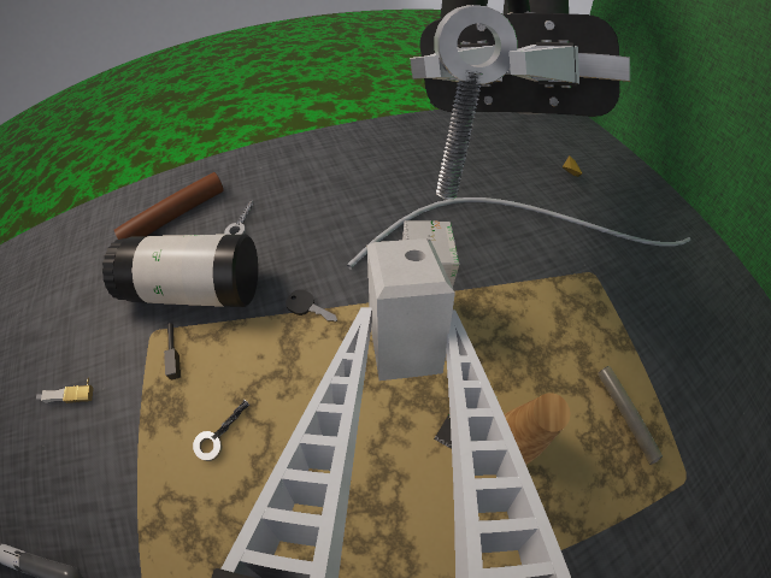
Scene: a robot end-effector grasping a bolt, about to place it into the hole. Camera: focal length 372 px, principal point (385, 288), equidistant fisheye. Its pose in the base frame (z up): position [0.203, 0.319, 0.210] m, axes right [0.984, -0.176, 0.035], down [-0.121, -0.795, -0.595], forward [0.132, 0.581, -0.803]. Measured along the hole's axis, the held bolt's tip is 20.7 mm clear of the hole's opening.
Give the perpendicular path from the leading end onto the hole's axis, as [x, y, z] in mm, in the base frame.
[-7.2, 2.9, -0.8]
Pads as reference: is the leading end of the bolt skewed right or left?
left
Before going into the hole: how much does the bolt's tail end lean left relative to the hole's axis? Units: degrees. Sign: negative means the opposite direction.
-7
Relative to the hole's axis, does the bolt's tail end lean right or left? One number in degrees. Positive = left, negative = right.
-7
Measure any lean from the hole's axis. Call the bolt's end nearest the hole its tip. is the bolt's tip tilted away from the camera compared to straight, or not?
yes
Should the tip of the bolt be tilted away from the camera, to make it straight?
No
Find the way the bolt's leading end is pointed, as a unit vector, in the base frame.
[-0.11, -0.20, -0.97]
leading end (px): (446, 194)
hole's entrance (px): (415, 255)
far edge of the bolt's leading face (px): (446, 190)
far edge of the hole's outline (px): (415, 250)
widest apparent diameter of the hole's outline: 21 px
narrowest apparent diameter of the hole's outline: 11 px
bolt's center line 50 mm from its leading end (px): (483, 10)
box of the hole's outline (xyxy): [404, 250, 425, 261]
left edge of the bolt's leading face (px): (435, 193)
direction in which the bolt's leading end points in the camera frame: [-0.11, 0.75, 0.65]
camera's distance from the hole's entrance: 11.3 cm
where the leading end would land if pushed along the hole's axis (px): (440, 258)
